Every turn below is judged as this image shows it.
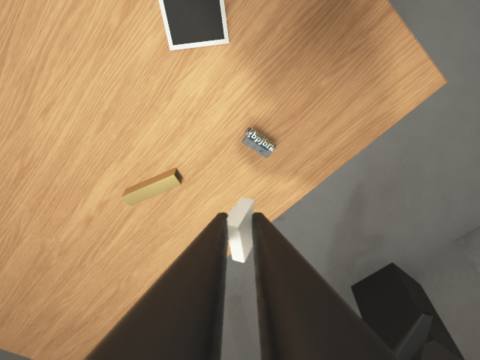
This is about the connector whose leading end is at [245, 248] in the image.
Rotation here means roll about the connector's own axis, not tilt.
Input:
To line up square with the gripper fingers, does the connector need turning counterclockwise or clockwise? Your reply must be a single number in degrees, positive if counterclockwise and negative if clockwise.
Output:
24
